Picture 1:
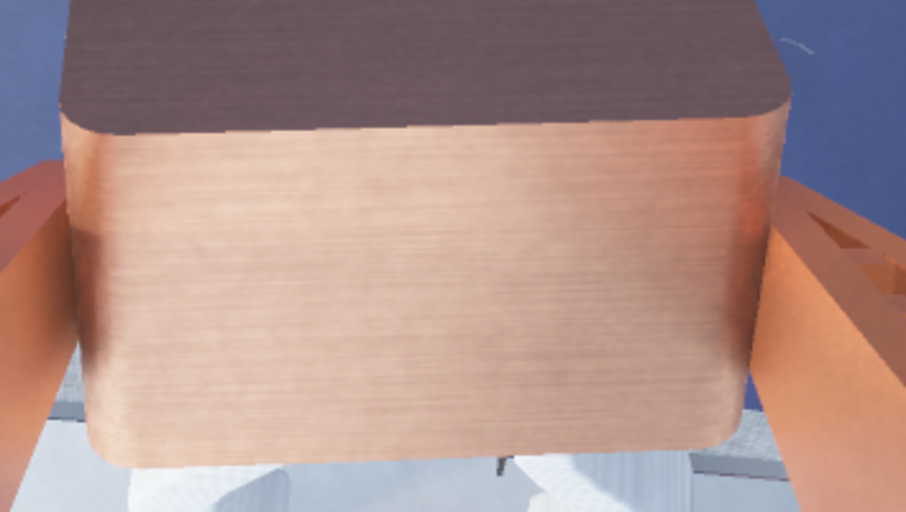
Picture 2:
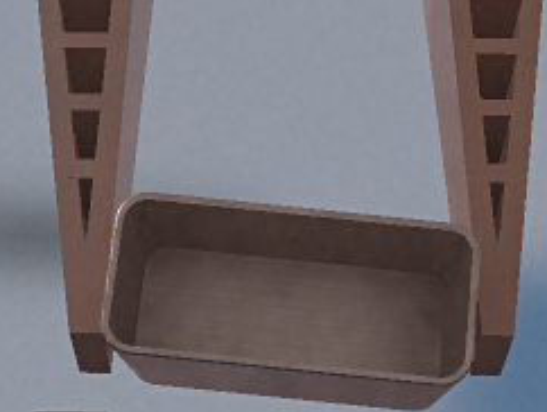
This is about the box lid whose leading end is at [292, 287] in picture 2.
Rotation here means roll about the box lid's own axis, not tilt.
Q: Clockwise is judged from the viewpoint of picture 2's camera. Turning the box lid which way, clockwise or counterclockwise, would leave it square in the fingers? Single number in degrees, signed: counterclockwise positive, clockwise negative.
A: 6
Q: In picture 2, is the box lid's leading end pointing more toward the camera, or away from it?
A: toward
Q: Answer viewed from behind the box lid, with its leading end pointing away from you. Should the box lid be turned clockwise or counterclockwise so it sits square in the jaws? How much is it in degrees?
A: 6 degrees clockwise
